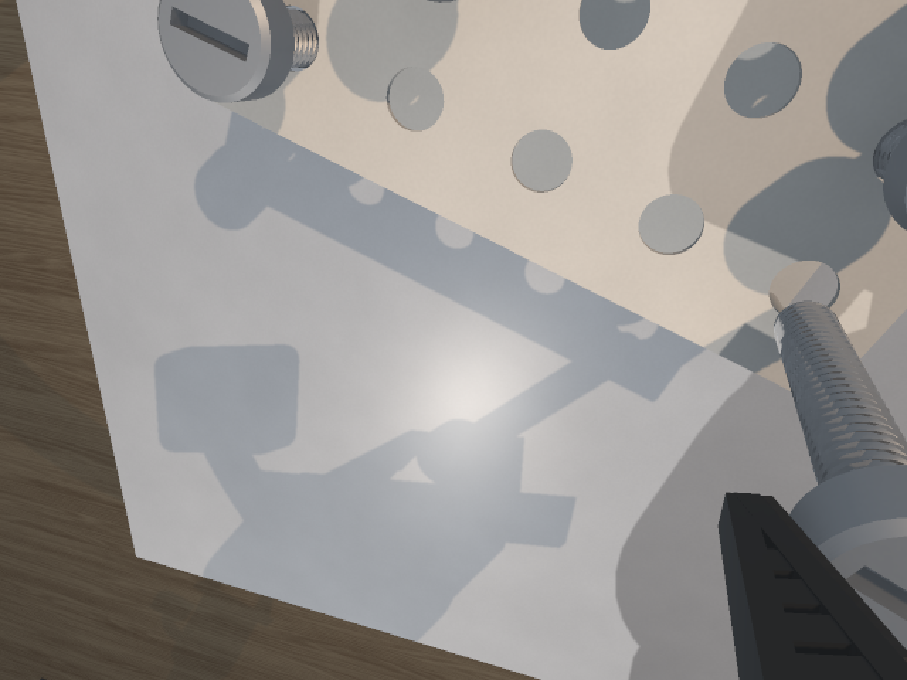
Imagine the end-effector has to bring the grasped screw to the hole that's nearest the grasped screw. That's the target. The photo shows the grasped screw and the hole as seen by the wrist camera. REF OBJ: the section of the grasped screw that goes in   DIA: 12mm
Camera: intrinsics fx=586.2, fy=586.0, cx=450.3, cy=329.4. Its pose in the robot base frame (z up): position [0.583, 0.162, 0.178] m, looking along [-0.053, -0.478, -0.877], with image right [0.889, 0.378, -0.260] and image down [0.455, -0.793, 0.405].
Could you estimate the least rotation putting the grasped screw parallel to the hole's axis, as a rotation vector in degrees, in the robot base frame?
[-2, 5, 0]
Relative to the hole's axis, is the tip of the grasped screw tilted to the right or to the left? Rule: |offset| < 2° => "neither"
Right
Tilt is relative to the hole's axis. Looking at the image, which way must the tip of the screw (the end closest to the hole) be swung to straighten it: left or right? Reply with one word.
left
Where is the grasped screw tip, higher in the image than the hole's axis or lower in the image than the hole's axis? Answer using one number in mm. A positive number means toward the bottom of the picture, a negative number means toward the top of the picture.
6.5
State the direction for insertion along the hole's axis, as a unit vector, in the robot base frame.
[0.00, 0.00, -1.00]
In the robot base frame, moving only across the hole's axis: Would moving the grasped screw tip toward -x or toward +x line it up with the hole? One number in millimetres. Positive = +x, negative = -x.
-3.3
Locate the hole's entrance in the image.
[803, 290]
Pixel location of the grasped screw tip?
[804, 326]
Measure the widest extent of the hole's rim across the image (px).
72 px
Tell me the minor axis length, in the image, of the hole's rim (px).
57 px
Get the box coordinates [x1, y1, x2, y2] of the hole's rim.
[768, 260, 840, 319]
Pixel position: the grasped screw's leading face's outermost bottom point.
[798, 350]
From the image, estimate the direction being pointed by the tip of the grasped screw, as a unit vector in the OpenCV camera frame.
[0.35, -0.39, 0.85]
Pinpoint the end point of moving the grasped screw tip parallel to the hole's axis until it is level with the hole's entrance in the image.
[800, 319]
